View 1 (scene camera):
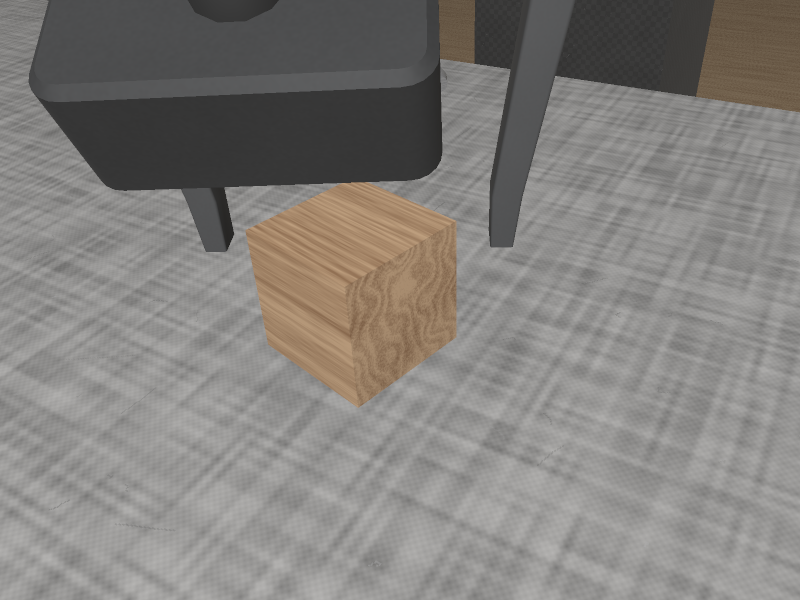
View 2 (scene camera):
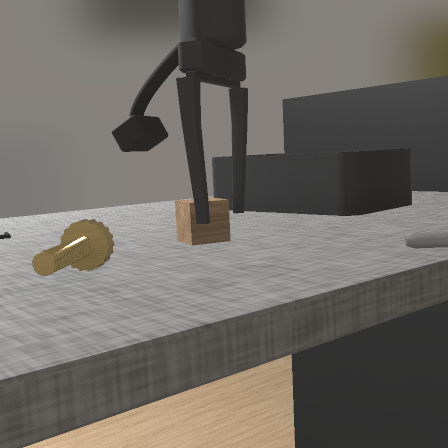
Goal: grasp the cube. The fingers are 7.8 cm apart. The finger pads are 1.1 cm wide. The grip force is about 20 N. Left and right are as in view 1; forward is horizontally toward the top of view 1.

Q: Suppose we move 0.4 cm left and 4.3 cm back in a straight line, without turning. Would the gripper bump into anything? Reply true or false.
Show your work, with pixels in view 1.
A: Path of the gripper's tip: [358, 240] to [336, 329]
Height above the table: 2.2 cm to 2.2 cm
Nothing is in the way.
Answer: false
